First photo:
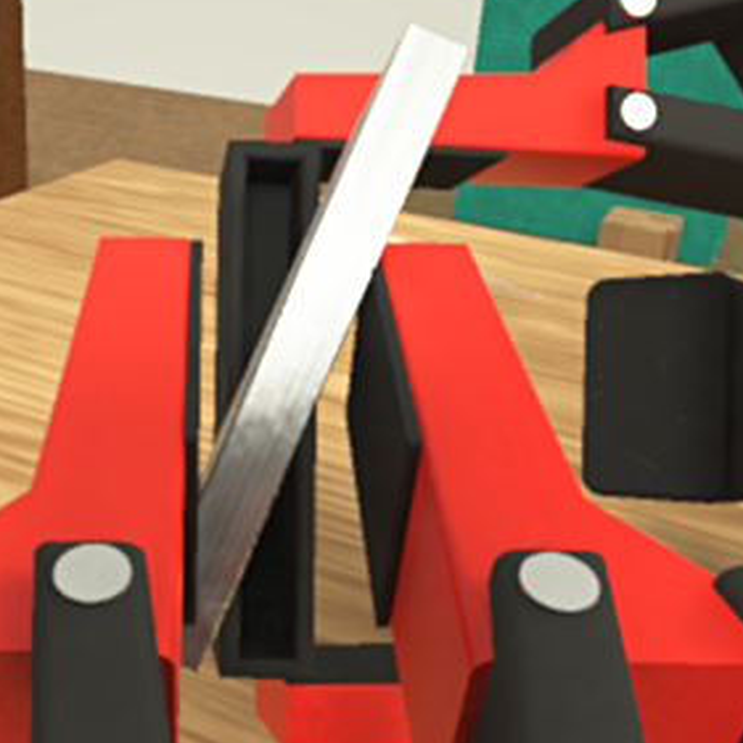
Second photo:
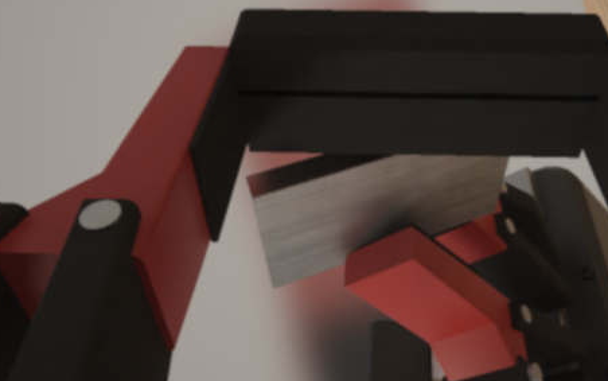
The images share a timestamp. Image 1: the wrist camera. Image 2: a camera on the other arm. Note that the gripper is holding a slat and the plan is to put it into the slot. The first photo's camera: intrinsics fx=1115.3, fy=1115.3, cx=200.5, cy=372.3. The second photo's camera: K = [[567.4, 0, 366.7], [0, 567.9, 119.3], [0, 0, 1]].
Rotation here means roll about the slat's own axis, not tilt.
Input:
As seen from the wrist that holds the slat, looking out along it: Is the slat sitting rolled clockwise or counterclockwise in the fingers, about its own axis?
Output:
clockwise
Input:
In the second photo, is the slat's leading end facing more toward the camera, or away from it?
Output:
toward
